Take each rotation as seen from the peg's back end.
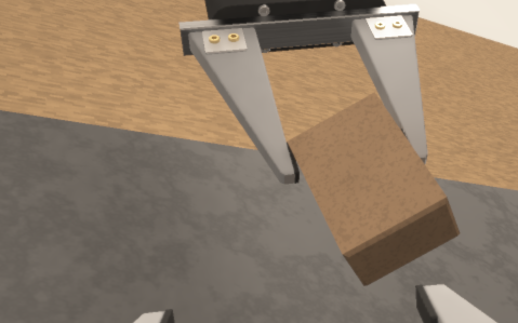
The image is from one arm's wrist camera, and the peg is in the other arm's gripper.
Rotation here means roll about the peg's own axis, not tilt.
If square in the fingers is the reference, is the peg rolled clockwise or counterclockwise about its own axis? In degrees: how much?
24° clockwise
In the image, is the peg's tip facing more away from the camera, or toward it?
Toward
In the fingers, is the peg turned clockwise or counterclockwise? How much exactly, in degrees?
24° clockwise
